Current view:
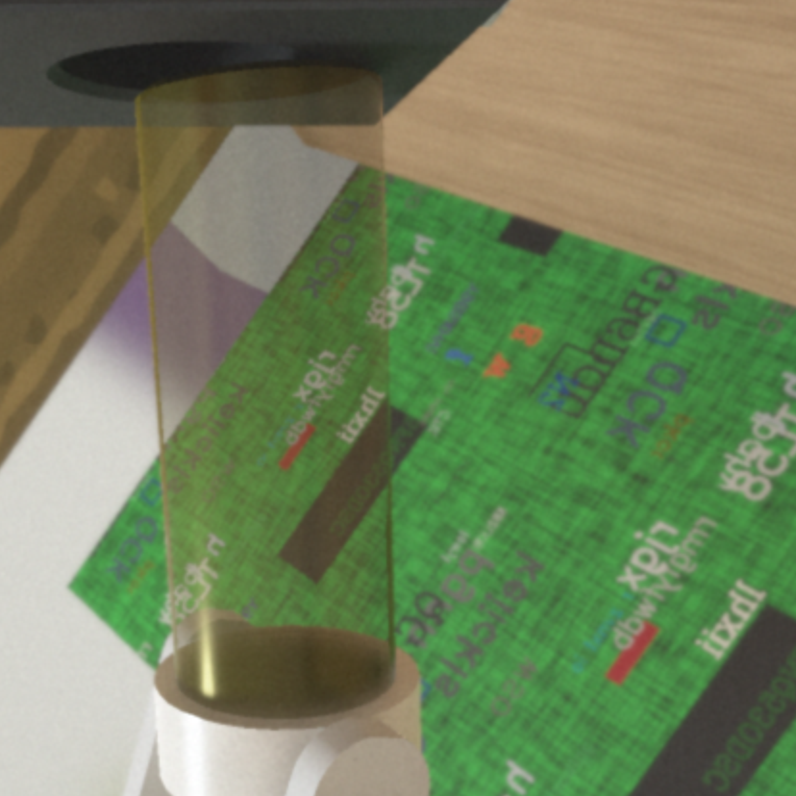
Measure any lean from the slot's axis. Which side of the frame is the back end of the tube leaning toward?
Right

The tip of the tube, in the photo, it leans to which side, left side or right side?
left

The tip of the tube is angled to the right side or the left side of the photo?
It is angled to the left side.

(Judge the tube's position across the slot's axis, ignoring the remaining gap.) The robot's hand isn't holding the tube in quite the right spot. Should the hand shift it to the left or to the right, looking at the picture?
It should shift it to the left.

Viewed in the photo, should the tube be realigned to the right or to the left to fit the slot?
Left

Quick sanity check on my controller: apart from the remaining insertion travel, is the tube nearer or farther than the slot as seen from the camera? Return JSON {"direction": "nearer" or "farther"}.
{"direction": "nearer"}

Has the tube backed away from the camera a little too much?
No

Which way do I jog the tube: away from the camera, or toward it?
away
